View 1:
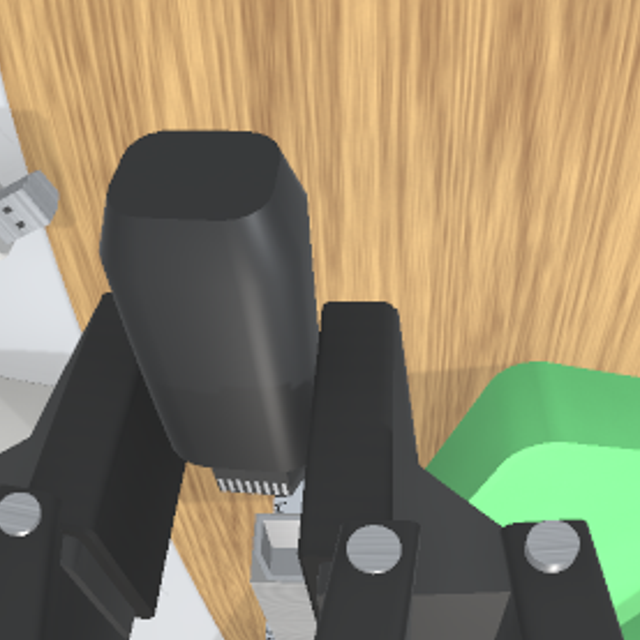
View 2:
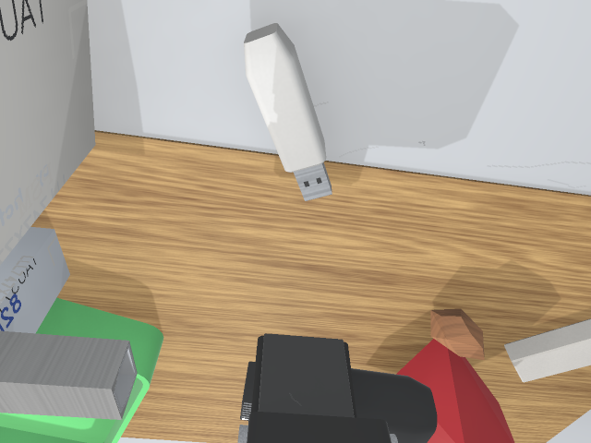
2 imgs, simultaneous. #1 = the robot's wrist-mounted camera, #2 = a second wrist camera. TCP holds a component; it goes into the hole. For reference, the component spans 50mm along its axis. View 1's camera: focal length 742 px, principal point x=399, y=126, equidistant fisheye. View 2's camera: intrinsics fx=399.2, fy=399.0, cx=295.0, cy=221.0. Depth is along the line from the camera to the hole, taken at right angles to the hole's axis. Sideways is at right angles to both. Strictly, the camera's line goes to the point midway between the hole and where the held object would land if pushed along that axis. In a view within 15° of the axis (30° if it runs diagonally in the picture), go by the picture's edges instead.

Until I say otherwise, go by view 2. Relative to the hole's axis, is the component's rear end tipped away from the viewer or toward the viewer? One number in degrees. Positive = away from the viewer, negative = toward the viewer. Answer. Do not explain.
-0.6
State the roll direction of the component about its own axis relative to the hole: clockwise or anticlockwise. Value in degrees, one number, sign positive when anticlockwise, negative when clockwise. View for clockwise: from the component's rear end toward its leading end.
-2.4
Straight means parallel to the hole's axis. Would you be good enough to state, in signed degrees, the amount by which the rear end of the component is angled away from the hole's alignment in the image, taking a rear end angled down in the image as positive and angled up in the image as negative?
+3.4°
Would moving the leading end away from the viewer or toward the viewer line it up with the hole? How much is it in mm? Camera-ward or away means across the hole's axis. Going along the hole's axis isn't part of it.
3 mm away
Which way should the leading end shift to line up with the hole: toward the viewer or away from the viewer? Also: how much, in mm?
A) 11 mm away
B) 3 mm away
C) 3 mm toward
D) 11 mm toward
B
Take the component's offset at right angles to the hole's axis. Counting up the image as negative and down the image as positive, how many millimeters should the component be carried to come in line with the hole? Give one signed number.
-1 mm
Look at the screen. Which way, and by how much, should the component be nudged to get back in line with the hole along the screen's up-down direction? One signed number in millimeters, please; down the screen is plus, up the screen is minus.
-1 mm
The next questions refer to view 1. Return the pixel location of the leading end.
x=260, y=461
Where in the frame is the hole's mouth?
x=302, y=547
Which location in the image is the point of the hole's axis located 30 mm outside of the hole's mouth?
x=281, y=457
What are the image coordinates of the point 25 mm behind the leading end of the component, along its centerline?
x=232, y=351
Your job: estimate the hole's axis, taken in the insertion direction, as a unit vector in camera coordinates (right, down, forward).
[0.00, 0.85, 0.53]
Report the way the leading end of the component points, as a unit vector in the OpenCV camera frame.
[-0.02, 0.82, 0.58]
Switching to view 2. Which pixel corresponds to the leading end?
x=244, y=392
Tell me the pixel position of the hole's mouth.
x=125, y=380
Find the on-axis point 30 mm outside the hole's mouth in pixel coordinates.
x=235, y=387
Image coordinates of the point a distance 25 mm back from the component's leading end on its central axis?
x=334, y=404
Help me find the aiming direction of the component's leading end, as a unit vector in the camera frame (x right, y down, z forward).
[-0.99, -0.15, -0.04]
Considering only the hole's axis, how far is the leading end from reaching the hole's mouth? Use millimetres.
32 mm
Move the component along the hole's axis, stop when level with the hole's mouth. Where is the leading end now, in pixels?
x=121, y=384
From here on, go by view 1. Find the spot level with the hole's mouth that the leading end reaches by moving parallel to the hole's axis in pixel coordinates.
x=287, y=559
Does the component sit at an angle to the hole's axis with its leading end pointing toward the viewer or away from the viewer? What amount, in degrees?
3.5° away
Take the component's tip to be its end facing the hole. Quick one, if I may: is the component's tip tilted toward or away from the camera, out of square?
Away
